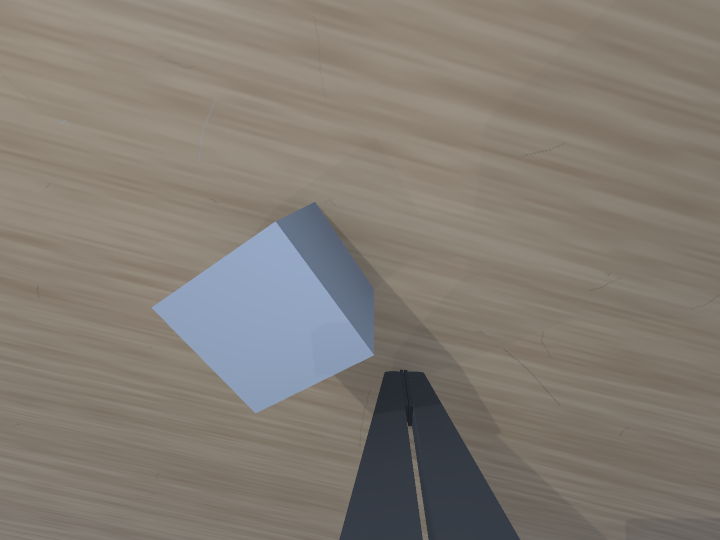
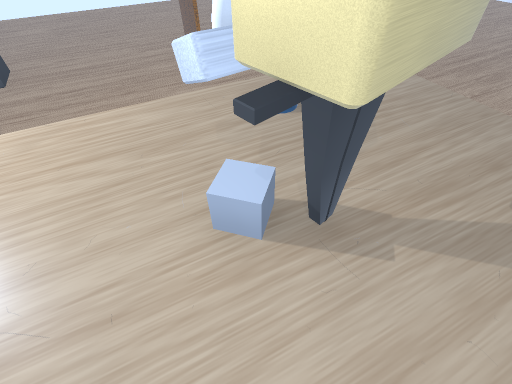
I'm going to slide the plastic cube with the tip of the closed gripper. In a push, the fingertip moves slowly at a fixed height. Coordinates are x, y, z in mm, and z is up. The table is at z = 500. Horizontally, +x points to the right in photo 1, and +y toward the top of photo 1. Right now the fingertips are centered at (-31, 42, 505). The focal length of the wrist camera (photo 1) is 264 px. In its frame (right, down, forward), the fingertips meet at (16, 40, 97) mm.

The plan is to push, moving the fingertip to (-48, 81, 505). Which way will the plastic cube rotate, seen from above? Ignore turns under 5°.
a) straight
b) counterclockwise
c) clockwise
b

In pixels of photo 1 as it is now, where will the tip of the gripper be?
(357, 282)

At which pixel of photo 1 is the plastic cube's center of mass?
(288, 296)
